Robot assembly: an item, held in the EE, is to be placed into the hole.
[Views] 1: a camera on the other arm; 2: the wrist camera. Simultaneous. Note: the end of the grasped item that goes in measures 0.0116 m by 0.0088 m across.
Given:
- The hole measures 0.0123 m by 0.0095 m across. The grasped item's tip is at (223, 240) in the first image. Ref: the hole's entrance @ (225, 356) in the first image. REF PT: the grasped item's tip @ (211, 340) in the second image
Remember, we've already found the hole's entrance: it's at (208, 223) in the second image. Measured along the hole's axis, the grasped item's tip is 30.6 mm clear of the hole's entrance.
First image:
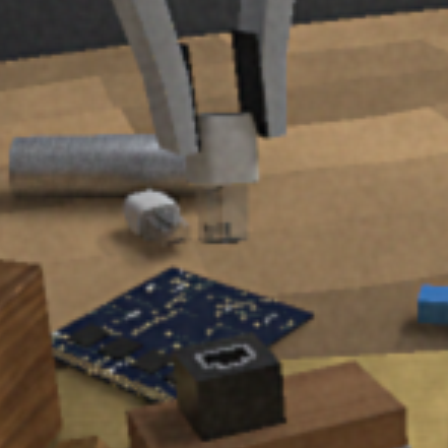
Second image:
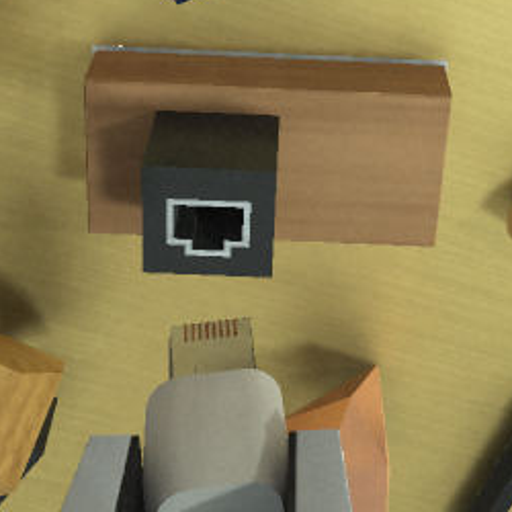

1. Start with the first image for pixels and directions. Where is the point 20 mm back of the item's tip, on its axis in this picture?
(222, 163)

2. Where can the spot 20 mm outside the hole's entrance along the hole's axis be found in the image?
(218, 285)

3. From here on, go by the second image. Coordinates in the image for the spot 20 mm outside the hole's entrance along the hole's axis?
(196, 305)

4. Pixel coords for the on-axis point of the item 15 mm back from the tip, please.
(215, 415)

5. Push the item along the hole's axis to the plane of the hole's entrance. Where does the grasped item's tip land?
(227, 207)

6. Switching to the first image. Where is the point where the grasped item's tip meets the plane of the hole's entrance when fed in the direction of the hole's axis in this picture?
(233, 348)

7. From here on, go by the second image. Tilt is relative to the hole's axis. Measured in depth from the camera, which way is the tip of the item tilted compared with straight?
Away from the camera

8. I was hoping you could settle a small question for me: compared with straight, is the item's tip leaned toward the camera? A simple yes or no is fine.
No

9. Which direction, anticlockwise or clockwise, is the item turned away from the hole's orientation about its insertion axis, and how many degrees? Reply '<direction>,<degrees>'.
anticlockwise,5

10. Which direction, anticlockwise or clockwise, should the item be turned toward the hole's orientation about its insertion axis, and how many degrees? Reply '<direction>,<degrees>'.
clockwise,5

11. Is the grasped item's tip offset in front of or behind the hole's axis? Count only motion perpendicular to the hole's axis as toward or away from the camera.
In front

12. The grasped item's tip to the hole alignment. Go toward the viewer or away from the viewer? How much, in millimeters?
4 mm away

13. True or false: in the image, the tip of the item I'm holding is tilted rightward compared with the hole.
False

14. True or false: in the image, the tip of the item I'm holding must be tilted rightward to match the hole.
True

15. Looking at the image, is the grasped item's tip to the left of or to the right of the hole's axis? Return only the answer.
Right

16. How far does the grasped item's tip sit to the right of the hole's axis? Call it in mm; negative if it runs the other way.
3

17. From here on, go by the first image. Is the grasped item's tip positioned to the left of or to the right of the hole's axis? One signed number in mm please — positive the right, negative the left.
2
